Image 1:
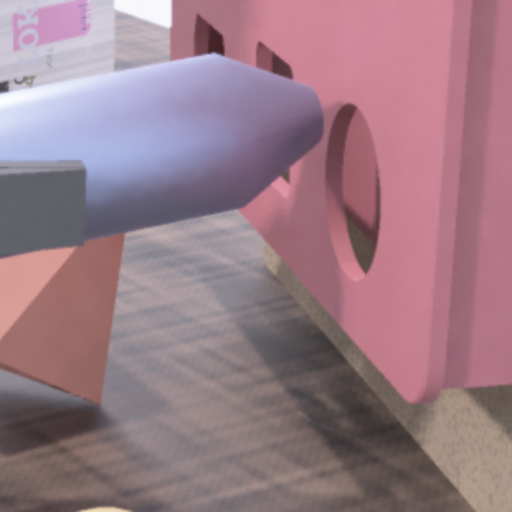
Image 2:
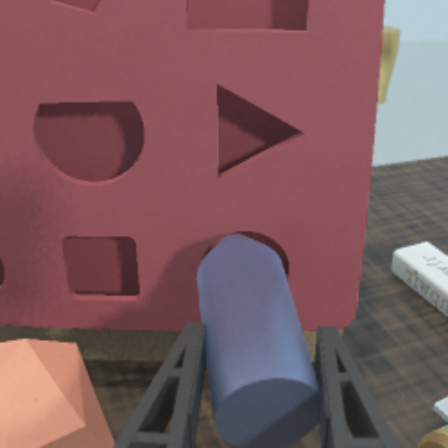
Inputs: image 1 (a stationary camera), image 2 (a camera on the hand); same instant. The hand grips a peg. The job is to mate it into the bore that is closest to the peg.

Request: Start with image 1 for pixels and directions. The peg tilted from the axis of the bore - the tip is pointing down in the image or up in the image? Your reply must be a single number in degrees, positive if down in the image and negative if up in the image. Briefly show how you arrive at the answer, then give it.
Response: Tip at (311, 114)
30 mm back along its center line: (115, 153)
If it were straight, that would be at (107, 126)
The difference has a component of 28.1 px down in the image
At about 7.2 px/mm, that's 28.1 / 7.2 = 3.9 mm
Its back end leans asin(3.9 / 30) = 7° that way, so its tip points up in the image
Answer: -7

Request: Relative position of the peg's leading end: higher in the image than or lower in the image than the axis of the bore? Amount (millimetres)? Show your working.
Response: Tip at (311, 114), bore at (351, 192)
Gap along the axis ≈ 5.6 mm
Pushed straight in, it lands at (348, 112)
Its miss has a component of 79.9 px up in the image
Scale that way ≈ 6.99 px/mm
Offset = 79.9 / 6.99 = 11.4 mm
Answer: 11.4 mm higher

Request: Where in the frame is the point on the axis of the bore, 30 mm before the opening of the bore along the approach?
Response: (149, 205)

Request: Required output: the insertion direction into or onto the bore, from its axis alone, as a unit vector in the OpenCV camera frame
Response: [0.98, -0.08, 0.18]

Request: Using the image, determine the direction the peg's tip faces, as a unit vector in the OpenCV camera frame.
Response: [0.94, -0.22, 0.24]

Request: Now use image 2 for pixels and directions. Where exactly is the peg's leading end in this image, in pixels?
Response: (234, 246)

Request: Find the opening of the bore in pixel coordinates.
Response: (245, 270)

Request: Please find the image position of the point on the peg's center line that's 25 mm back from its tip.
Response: (246, 305)

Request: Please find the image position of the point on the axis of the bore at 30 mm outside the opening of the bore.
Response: (245, 333)

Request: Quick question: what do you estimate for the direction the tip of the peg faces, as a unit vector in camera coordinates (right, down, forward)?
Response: [-0.14, -0.53, 0.84]

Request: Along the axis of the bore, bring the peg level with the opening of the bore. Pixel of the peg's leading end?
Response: (234, 236)
